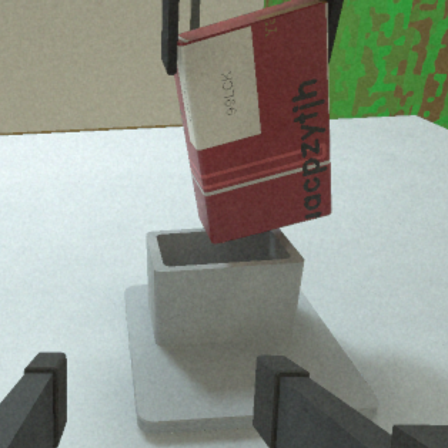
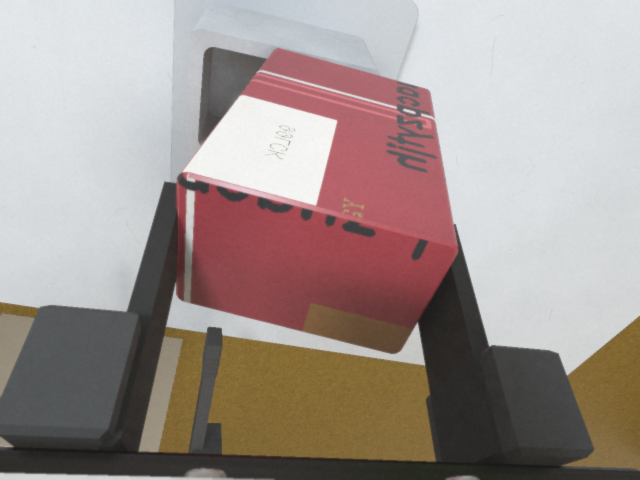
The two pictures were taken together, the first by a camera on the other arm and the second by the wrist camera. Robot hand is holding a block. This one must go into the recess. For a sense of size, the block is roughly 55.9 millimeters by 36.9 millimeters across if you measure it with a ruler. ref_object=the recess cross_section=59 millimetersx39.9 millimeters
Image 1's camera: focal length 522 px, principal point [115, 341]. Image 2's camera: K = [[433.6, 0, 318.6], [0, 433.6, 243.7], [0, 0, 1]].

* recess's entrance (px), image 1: [219, 245]
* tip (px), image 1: [261, 216]
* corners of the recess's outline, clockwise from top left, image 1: [155, 234], [268, 226], [292, 258], [164, 267]
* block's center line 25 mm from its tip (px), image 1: [256, 166]
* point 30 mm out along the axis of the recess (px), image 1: [223, 184]
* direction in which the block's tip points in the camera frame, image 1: [0.25, 0.80, 0.55]
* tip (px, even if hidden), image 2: [340, 118]
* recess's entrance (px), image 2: [278, 115]
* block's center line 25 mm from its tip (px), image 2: [332, 149]
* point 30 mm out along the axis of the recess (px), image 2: [277, 153]
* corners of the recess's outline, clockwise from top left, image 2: [204, 44], [366, 81], [338, 172], [197, 147]
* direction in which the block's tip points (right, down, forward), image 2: [0.13, -0.63, 0.77]
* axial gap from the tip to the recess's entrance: 10 mm
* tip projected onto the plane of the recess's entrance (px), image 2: [337, 106]
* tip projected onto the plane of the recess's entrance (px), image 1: [259, 236]

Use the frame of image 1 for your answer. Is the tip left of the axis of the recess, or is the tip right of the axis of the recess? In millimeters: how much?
19 mm right

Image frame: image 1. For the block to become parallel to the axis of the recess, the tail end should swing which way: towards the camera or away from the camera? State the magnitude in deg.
4 degrees away

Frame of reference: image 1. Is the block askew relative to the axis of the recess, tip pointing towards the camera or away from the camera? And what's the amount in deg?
4 degrees away

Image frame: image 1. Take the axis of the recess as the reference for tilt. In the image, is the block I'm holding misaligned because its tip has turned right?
Yes

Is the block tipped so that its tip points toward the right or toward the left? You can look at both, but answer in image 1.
Its tip points toward the right.

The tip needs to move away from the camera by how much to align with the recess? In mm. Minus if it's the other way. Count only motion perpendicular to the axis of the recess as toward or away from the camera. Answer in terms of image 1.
-14

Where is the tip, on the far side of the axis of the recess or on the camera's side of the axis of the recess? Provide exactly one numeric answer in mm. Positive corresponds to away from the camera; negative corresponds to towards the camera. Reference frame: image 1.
14
